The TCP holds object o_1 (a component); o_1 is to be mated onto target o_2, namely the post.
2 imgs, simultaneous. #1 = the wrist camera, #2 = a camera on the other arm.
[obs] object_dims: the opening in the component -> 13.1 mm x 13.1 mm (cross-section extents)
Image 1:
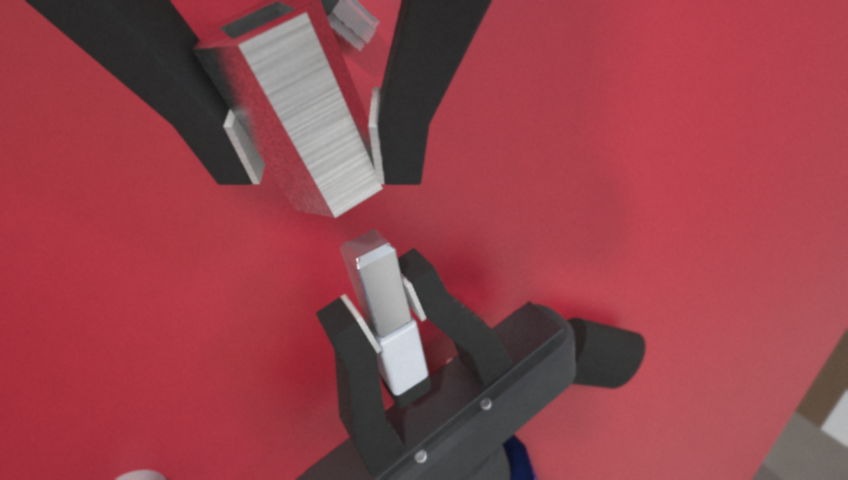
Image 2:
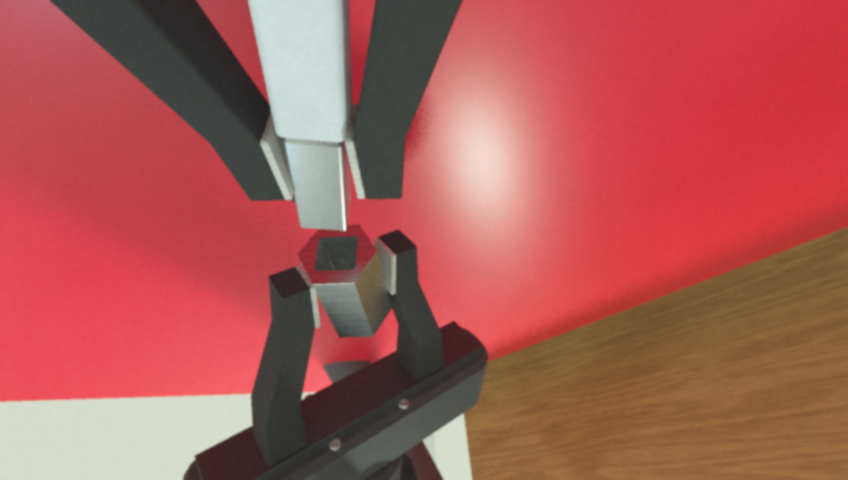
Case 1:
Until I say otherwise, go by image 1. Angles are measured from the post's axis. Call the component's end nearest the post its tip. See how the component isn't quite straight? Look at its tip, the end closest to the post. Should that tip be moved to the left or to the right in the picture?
Left
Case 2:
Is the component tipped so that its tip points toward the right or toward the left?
Its tip points toward the right.
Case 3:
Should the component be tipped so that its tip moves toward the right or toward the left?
Its tip should move toward the left.
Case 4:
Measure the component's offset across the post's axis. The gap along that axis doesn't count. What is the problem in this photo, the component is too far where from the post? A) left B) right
A
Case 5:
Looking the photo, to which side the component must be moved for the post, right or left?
Right
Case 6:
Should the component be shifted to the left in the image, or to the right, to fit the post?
It should be shifted to the right.
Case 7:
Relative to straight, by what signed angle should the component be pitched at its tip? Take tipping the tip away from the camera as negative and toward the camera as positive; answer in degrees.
+3°
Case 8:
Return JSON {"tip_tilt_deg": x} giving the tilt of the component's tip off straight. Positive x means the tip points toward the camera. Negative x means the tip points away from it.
{"tip_tilt_deg": -3}
